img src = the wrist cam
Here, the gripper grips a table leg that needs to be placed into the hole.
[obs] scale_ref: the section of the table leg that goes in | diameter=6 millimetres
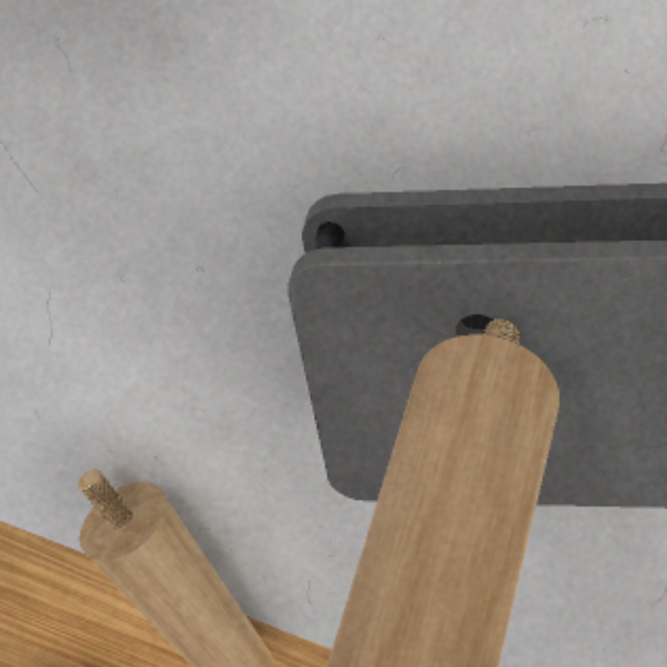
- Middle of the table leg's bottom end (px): x=502, y=332
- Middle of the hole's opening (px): x=477, y=330
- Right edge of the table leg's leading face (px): x=519, y=334
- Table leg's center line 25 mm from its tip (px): x=475, y=432
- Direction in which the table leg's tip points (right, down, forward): [0.28, -0.58, 0.77]
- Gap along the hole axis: 1 mm
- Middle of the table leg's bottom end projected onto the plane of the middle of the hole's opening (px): x=502, y=328
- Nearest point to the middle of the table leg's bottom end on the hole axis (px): x=477, y=335
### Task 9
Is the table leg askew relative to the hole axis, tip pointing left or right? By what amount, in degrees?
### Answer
9 degrees right
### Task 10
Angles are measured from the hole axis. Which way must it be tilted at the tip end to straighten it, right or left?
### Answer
left
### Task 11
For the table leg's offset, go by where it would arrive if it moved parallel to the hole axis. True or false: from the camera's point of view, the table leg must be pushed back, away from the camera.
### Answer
True
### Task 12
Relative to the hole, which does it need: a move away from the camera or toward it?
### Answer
away
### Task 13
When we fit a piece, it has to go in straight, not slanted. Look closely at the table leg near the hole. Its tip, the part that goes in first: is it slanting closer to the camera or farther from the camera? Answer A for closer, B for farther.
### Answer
B
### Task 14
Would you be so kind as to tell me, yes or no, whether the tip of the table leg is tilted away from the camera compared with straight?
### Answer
Yes
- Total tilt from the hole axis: 10 degrees
